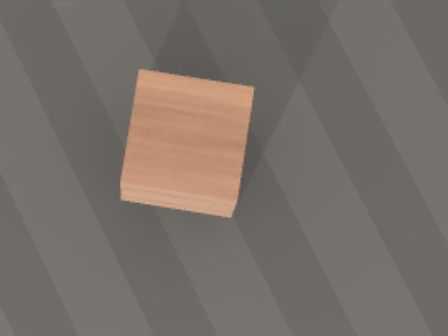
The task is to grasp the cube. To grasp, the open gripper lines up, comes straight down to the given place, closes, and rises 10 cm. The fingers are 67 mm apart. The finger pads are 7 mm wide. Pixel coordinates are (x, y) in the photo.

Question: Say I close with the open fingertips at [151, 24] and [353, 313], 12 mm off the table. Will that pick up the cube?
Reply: No
